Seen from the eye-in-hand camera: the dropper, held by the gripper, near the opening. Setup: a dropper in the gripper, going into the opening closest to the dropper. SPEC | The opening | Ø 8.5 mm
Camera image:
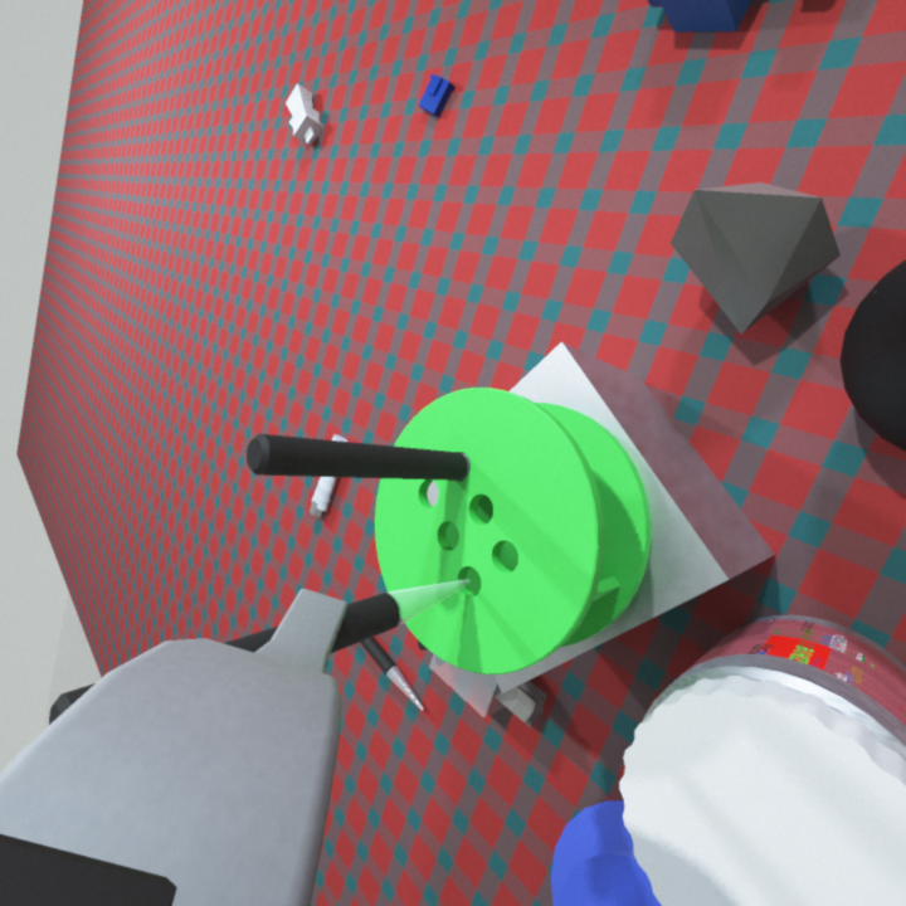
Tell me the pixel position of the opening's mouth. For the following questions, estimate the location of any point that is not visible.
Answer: (469, 581)
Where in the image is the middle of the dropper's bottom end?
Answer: (468, 582)
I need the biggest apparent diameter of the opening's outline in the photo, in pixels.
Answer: 32 px
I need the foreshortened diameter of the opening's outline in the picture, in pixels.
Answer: 24 px
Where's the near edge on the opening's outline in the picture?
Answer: (480, 579)
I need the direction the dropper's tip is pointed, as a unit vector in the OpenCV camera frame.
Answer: [0.61, 0.00, 0.79]
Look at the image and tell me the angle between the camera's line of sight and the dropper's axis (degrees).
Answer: 39°
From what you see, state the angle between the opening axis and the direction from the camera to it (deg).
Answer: 40°
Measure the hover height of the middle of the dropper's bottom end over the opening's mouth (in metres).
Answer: 0.0004 m
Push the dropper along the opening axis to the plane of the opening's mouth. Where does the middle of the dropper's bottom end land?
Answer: (469, 582)
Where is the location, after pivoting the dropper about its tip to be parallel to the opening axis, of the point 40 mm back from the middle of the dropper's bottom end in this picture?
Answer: (348, 607)
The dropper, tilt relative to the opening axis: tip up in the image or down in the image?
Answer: Up
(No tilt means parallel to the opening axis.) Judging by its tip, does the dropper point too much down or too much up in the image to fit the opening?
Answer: up
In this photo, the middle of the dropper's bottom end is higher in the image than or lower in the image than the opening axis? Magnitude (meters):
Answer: 0.0000 m
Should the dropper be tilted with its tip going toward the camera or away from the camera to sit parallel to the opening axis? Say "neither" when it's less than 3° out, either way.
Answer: neither
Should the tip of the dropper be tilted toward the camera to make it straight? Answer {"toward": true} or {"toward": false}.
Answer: {"toward": true}
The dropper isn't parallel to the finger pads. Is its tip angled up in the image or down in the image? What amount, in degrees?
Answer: Up, 2°
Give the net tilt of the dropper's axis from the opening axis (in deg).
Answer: 5°
